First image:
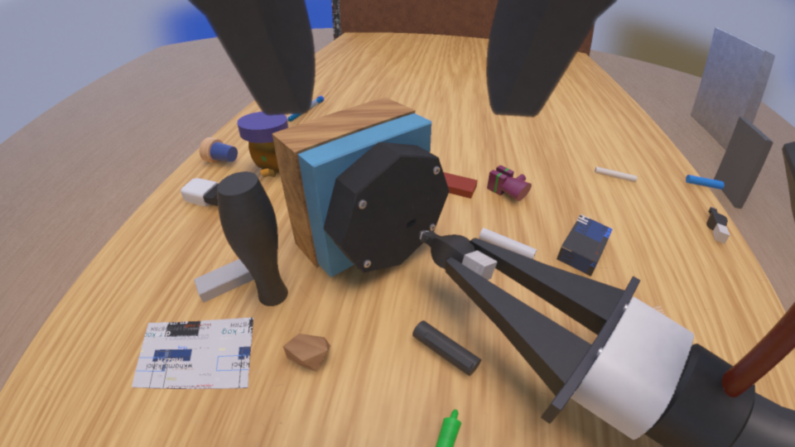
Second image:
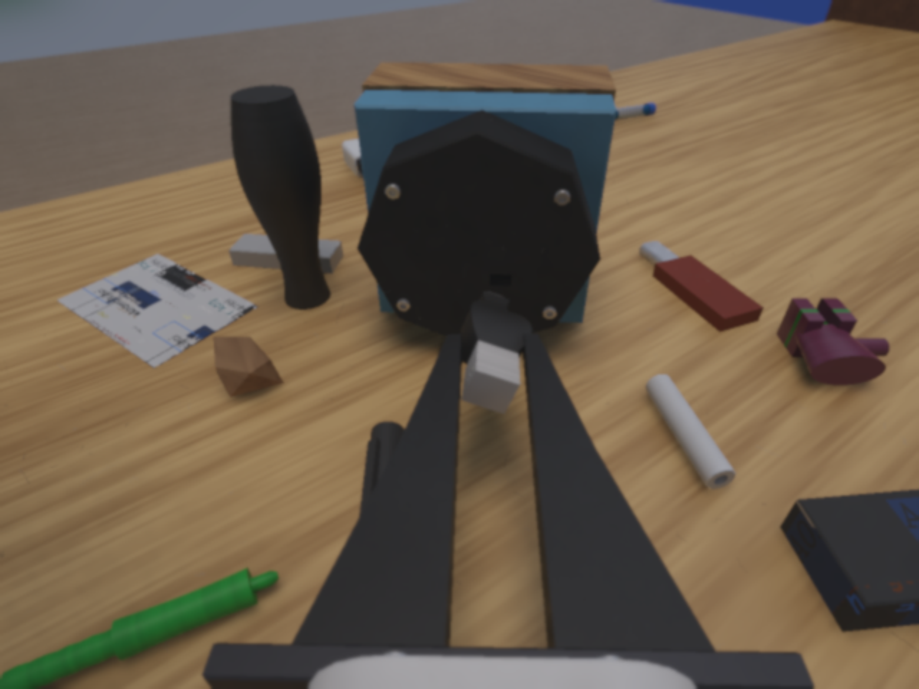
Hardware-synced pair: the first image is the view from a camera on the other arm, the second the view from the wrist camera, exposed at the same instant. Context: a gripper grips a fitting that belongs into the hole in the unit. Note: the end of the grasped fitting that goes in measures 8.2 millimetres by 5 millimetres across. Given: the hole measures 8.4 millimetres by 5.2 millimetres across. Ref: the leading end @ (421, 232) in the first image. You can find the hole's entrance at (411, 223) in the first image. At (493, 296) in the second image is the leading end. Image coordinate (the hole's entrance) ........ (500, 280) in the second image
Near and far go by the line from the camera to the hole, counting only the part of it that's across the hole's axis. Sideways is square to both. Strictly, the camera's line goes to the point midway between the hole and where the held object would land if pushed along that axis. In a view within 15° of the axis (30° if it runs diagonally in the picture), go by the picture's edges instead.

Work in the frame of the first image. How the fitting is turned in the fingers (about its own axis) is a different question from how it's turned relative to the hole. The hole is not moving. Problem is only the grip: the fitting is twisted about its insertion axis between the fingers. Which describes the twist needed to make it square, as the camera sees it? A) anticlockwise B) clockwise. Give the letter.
A
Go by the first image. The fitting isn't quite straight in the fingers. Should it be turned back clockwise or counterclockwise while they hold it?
It should be turned back counterclockwise, 21 degrees.
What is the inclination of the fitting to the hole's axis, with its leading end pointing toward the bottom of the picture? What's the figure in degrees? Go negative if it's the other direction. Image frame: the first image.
+5
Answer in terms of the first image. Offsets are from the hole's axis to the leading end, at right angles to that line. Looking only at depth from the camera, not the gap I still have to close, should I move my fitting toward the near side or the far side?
Toward the far side.
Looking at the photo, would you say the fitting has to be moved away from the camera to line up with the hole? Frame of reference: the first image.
Yes
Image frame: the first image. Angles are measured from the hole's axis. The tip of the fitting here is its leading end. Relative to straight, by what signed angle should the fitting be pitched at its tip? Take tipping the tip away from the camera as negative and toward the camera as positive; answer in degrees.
+3°
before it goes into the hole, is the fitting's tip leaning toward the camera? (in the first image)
no
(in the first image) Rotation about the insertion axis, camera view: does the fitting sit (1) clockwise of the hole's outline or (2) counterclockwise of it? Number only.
1
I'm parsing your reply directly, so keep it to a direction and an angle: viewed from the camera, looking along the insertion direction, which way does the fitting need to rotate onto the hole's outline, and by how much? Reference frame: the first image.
counterclockwise 20°
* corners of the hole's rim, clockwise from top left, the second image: (489, 273), (511, 274), (511, 286), (489, 285)
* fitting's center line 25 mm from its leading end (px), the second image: (492, 333)
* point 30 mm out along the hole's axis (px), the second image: (495, 328)
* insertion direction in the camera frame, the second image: [0.11, -0.63, 0.77]
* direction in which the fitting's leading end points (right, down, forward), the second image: [0.07, -0.56, 0.83]
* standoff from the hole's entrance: 12 mm
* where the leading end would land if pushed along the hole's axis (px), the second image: (495, 278)
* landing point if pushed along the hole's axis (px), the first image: (409, 223)
